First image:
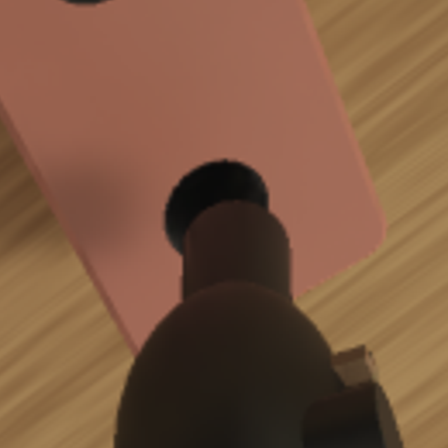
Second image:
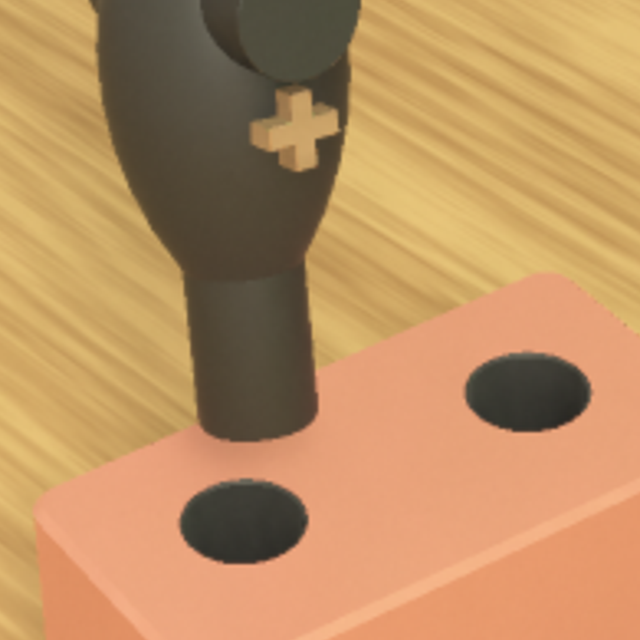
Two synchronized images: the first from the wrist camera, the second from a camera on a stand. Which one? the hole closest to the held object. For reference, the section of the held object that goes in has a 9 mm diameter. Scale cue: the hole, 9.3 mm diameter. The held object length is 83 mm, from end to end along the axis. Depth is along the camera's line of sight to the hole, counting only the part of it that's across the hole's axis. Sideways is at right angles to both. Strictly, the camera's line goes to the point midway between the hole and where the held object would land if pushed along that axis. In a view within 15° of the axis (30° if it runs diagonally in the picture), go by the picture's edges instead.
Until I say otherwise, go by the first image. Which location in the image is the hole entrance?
(216,212)

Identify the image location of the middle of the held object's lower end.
(236,247)

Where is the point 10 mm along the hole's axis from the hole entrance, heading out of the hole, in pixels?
(253,270)

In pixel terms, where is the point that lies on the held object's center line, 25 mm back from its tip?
(236,426)

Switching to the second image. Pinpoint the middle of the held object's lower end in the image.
(258,419)

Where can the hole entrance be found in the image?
(243,521)

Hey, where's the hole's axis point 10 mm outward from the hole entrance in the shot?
(239,420)

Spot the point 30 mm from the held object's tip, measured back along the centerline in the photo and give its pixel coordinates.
(219,28)

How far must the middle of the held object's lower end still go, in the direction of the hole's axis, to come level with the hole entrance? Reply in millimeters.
9 mm

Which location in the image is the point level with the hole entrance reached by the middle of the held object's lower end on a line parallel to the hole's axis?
(262,508)

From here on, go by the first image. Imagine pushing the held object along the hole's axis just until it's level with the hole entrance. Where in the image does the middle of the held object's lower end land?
(204,197)

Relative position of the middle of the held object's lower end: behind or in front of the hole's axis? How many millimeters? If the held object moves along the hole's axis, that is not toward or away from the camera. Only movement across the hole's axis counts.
in front, 2 mm

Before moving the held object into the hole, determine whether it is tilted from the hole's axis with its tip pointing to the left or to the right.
right

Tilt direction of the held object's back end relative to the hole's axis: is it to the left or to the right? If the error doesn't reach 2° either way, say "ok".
left

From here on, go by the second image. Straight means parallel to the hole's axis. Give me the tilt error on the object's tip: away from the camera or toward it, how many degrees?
Toward the camera, 18°

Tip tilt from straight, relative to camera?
18° toward the camera.

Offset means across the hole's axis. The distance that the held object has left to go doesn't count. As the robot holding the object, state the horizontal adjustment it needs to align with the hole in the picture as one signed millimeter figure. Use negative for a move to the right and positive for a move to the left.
+1 mm

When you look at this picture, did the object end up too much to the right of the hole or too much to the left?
right
